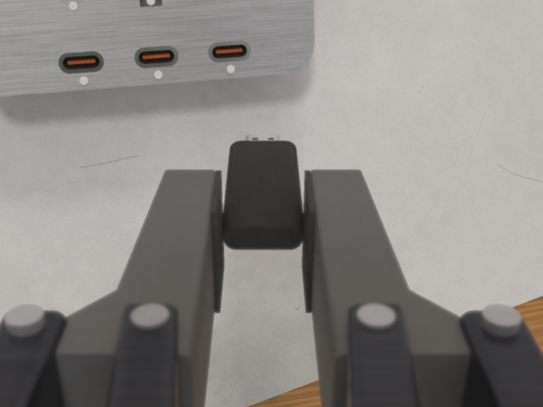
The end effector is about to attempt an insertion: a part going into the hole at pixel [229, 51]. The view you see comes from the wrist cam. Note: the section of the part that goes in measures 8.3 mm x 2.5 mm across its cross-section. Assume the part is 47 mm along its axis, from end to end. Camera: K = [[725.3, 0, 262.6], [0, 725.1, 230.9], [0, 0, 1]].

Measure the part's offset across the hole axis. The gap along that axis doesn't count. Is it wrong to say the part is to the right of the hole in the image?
No
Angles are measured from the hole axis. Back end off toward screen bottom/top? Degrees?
Toward screen bottom, 7°
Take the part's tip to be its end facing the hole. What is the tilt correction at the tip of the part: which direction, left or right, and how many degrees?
Left, 10°
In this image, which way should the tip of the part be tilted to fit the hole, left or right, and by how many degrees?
Left, 10 degrees
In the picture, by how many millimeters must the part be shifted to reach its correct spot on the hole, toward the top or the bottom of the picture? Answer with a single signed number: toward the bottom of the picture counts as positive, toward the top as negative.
-17.1 mm
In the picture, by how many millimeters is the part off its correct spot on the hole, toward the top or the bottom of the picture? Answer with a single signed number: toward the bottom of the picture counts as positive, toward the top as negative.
+17.1 mm
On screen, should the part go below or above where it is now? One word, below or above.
above
